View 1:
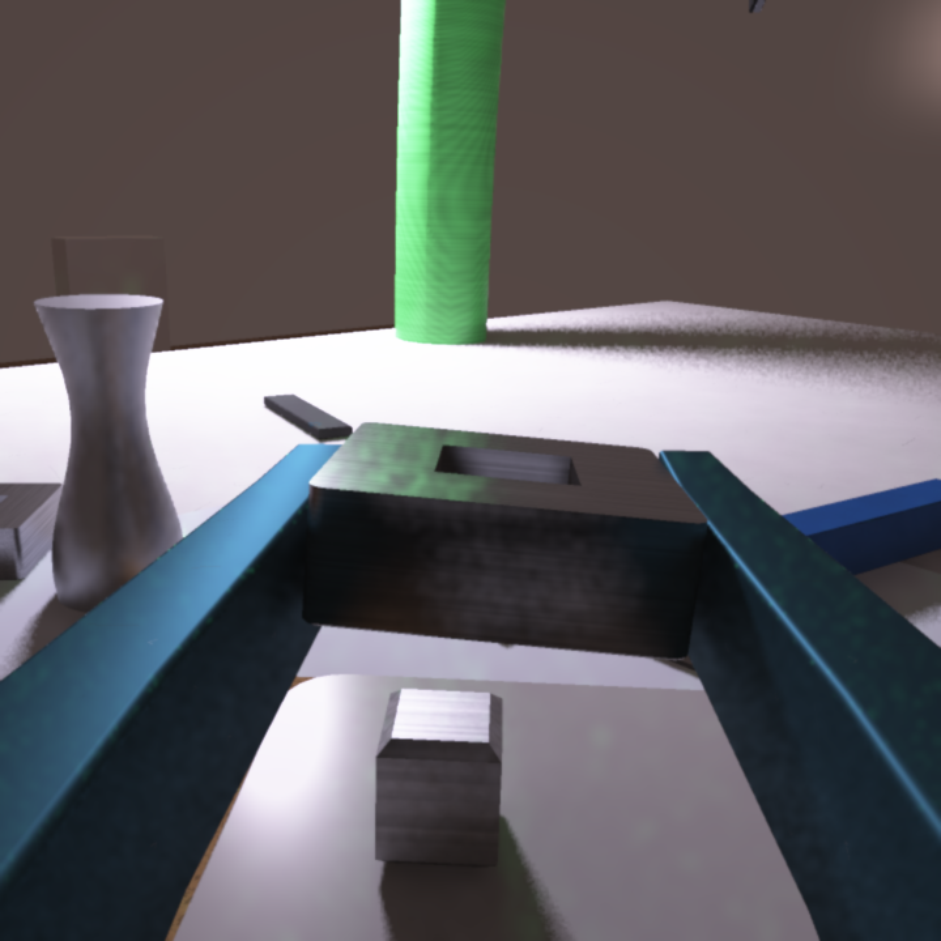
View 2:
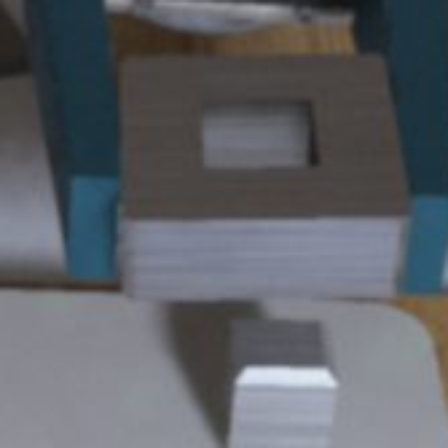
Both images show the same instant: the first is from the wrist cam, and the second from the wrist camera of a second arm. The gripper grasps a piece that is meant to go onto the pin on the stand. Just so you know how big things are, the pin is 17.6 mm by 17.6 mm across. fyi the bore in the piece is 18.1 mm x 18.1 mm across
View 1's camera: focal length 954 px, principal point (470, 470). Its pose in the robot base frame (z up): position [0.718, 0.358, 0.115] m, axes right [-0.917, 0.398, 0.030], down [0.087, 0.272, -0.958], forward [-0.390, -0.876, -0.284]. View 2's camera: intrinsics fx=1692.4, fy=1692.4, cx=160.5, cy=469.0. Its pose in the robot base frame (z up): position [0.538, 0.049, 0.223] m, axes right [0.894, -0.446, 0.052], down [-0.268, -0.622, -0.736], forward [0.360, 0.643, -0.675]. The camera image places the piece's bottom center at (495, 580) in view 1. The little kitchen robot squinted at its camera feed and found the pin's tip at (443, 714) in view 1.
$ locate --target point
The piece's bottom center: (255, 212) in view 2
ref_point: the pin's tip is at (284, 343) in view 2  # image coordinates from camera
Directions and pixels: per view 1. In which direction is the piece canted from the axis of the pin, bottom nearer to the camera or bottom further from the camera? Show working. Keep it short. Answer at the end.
Bottom at (495, 580)
10 mm back along its center line: (502, 508)
If it were straight, that would be at (498, 510)
The difference has a component of 1.8 px further from the camera
At about 2.44 px/mm, that's 1.8 / 2.44 = 0.7 mm
Its top leans asin(0.7 / 10) = 4° that way, so its bottom points nearer to the camera
So: Nearer
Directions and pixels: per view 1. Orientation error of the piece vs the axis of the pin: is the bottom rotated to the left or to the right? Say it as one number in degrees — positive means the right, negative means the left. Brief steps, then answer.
Bottom at (495, 580)
10 mm back along its center line: (502, 508)
If it were straight, that would be at (498, 510)
The difference has a component of 4.5 px to the right
At about 7.54 px/mm, that's 4.5 / 7.54 = 0.6 mm
Its top leans asin(0.6 / 10) = 3° that way, so its bottom points to the left
So: -3
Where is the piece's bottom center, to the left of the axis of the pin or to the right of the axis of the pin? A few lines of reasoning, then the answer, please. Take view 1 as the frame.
Bottom at (495, 580), pin at (443, 714)
Gap along the axis ≈ 23.7 mm
Pushed straight on, it lands at (489, 734)
Its miss has a component of 46.7 px to the right
Scale that way ≈ 6.91 px/mm
Offset = 46.7 / 6.91 = 6.8 mm
So: Right
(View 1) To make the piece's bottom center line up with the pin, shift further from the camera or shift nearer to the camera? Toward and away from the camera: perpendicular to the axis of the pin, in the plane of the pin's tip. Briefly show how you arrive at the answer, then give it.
View 1: bottom at (495, 580), pin at (443, 714)
View 2: bottom at (255, 212), pin at (284, 343)
Let g be the gap along the axis, d the offset away from view 1's camera, and s the offset to the right in view 1
s ≈ 6.8 mm
In view 1 it looks 17.7 mm out along the axis: 0.86 g + 0.51 d - 0.01 s = 17.7
In view 2 it looks 21.0 mm out along the axis: 0.79 g - 0.6 d - 0.11 s = 21.0
Solving: g = 23.7 mm, d = -5.1 mm
So: Further
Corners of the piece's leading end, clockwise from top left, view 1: (356, 521), (636, 548), (691, 663), (297, 624)
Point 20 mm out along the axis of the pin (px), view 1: (446, 589)
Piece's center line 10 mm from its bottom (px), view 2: (258, 163)
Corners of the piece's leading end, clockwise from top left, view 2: (123, 135), (375, 132), (403, 298), (122, 302)
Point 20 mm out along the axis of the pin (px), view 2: (296, 249)
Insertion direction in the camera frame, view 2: [-0.05, 0.74, 0.68]
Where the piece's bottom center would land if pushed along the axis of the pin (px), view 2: (243, 325)
